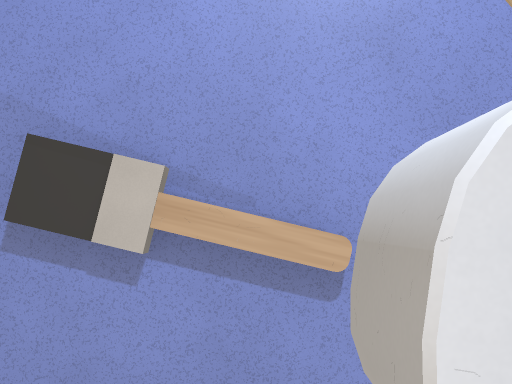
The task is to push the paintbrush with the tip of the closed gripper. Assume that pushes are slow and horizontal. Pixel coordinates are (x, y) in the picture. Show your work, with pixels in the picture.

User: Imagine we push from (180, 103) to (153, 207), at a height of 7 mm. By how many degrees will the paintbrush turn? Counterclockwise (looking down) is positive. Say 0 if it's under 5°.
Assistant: Center of mass: (152, 209)
The line of the push goes through the center of mass.
That leaves almost no lever to turn it.
Answer: 0
